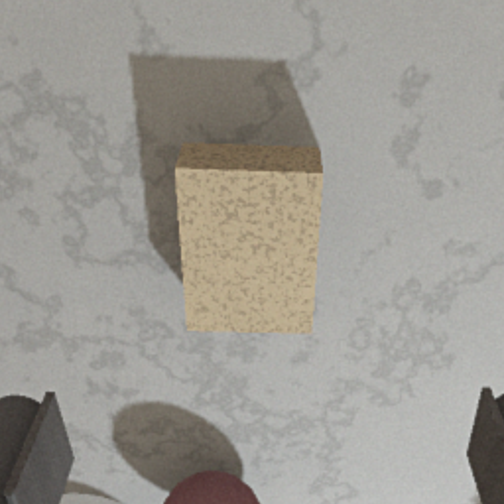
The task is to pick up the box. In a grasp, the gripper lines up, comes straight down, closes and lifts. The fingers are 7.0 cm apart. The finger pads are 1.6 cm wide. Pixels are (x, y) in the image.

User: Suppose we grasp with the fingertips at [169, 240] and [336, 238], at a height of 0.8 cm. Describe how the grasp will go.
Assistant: It's held firmly, and lifts cleanly.
